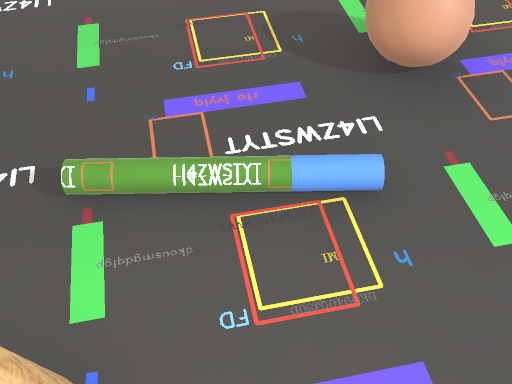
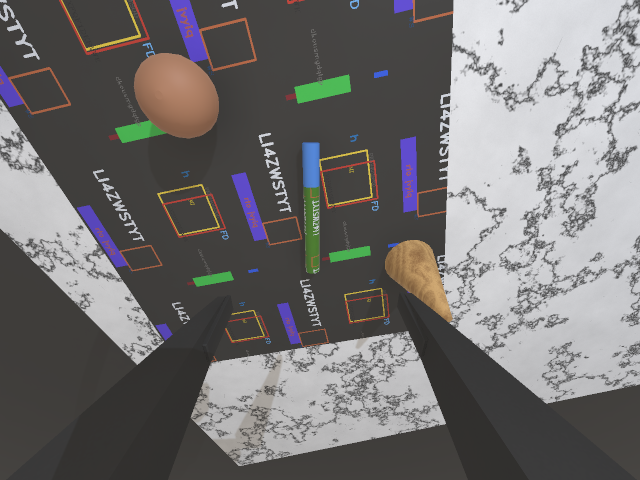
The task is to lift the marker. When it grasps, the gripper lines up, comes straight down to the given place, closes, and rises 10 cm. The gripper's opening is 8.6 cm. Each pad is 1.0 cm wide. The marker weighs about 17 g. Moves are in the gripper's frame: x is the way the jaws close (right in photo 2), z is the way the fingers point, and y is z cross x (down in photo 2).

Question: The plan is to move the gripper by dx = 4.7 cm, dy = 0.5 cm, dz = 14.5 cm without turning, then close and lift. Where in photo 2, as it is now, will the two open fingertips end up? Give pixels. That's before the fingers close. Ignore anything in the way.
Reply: [318, 214] and [398, 213]

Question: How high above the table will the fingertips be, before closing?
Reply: 0.7 cm

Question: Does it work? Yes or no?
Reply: No
